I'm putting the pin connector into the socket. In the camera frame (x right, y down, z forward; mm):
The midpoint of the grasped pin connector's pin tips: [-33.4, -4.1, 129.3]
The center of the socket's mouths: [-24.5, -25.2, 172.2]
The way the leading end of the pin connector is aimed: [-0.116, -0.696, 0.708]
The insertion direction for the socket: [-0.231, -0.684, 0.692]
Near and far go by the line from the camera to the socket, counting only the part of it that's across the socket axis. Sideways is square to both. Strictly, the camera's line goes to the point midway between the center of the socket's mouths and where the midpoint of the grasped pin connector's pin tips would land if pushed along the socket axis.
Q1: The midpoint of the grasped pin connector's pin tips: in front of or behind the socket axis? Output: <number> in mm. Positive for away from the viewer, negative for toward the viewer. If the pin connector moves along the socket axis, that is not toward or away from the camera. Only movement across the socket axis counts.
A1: -14.9
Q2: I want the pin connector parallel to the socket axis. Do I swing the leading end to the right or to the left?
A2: left
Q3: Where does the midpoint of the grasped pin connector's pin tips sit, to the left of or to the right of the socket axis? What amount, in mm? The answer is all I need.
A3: left, 19.4 mm
